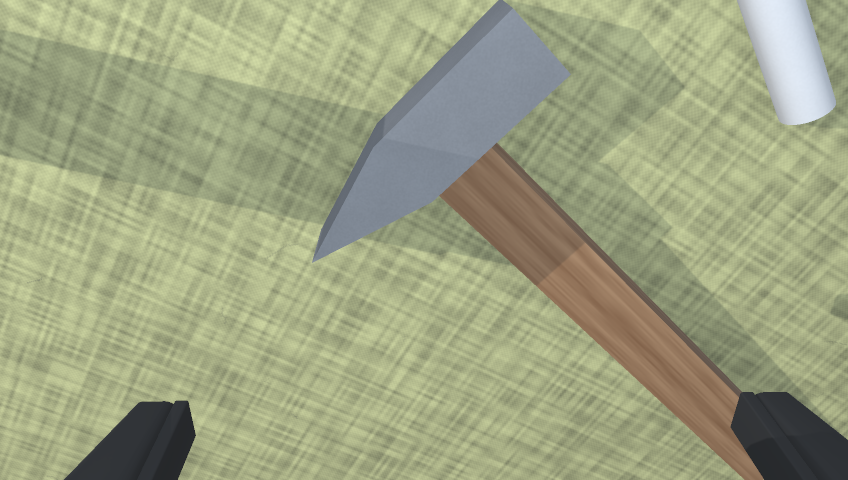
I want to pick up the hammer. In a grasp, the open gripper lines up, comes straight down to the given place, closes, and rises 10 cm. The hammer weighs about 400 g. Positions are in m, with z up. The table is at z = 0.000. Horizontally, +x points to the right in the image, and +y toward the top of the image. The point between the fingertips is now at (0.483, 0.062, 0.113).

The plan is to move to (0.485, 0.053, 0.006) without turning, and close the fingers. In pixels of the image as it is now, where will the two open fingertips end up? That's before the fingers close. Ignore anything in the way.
(299, 211) and (585, 208)

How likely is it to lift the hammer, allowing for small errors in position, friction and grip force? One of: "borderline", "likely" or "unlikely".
borderline

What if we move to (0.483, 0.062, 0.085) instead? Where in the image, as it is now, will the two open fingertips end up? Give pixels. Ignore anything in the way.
(232, 326) and (674, 320)

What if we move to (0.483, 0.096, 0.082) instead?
(212, 170) and (699, 167)

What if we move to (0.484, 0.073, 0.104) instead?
(200, 336) and (728, 329)

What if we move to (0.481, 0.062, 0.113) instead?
(180, 417) and (721, 408)

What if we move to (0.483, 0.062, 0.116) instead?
(188, 426) and (740, 418)
